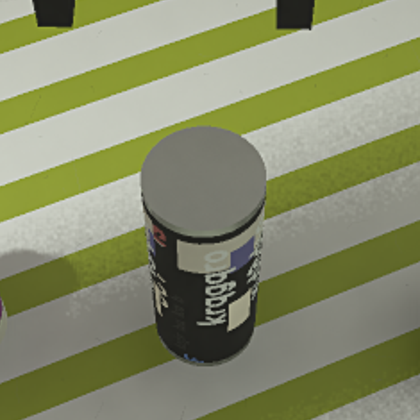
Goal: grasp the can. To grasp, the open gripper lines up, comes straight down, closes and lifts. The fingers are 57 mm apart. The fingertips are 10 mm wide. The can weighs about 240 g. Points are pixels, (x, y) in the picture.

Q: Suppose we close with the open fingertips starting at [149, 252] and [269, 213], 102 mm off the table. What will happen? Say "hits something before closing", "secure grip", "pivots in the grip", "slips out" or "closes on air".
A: secure grip
